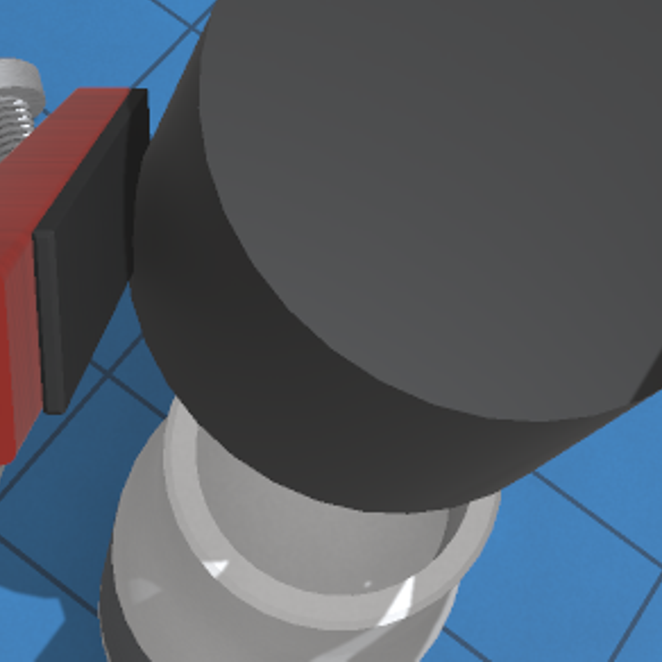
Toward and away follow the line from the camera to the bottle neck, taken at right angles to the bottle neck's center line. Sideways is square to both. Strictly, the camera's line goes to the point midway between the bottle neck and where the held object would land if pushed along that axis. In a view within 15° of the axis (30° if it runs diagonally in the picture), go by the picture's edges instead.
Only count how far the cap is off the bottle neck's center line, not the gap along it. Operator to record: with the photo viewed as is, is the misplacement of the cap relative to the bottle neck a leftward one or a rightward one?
Leftward
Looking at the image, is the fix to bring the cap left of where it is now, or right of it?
The fix is to bring it right.
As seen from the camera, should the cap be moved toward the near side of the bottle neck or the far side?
far
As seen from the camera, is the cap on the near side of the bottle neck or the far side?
near
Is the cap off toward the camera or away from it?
toward
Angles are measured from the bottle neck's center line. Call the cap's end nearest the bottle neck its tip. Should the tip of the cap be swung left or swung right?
It should be swung right.
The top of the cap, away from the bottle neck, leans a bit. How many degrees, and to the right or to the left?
7° to the right
